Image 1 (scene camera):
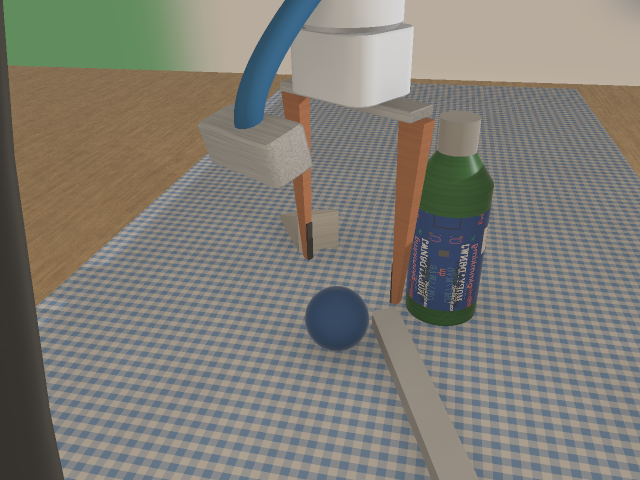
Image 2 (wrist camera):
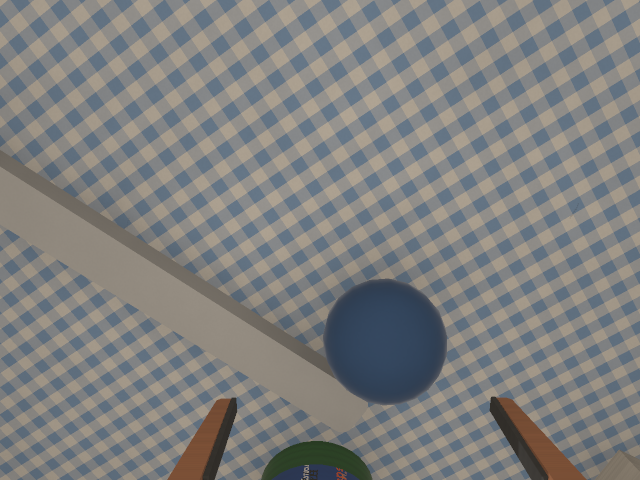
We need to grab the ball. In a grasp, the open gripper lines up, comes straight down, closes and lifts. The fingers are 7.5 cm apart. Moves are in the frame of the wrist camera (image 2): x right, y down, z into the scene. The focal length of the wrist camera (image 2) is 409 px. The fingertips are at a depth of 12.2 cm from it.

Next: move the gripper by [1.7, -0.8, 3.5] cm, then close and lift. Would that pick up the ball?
Yes.
